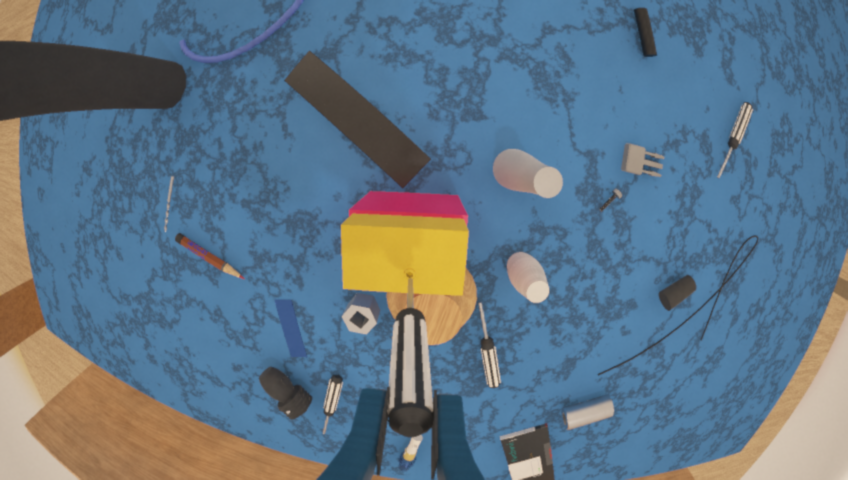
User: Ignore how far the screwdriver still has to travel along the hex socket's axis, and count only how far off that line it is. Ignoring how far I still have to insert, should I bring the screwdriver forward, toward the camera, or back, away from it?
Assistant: I should bring it forward.
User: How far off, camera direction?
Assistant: 2.1 mm too far from the camera.
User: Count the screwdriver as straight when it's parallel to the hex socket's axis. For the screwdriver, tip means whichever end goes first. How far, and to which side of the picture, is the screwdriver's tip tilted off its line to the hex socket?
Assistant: 3° to the left
